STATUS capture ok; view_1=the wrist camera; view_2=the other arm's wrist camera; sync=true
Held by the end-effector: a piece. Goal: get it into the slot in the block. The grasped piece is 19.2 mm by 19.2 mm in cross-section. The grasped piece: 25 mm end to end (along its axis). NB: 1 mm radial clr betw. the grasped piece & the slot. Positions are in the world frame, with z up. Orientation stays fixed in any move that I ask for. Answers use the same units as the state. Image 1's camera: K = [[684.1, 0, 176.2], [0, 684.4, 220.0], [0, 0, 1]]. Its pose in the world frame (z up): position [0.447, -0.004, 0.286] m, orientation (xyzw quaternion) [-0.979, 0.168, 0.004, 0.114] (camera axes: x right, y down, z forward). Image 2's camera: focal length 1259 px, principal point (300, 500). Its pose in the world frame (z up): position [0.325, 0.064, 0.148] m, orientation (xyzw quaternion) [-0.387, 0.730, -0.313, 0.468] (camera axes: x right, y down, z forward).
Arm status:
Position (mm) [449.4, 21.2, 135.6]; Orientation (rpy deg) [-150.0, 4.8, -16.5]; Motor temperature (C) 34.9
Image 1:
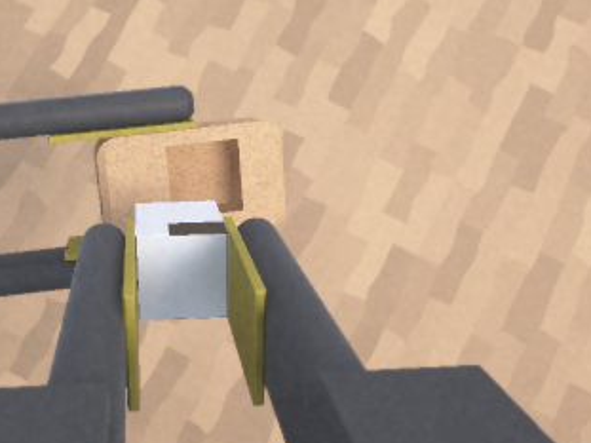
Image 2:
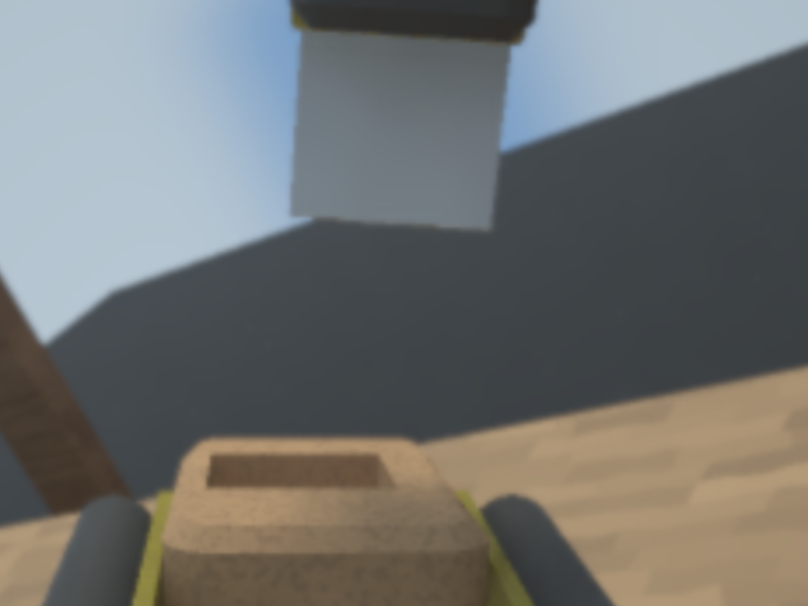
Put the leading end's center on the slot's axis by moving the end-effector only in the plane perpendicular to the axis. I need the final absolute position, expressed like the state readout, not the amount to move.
[465.6, 25.9, 137.0]

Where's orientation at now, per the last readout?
[-150.0, 4.8, -16.5]
